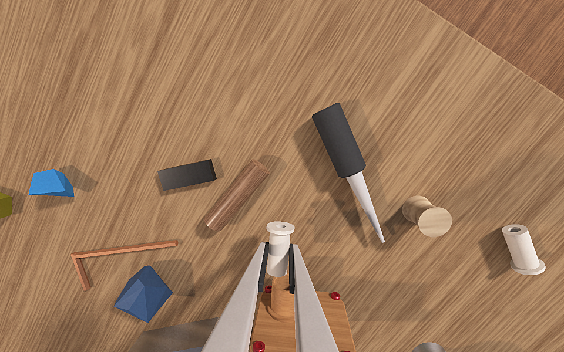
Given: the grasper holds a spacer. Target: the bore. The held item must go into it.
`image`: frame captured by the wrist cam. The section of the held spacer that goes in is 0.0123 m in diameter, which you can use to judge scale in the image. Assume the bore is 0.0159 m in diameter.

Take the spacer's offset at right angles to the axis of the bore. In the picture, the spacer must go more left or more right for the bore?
More right

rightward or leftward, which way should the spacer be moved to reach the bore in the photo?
rightward

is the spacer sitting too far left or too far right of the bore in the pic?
too far left

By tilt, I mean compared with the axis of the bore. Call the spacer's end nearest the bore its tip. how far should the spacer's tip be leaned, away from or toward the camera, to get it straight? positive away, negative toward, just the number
+4°

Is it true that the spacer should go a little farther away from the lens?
Yes

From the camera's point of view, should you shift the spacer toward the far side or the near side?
The far side
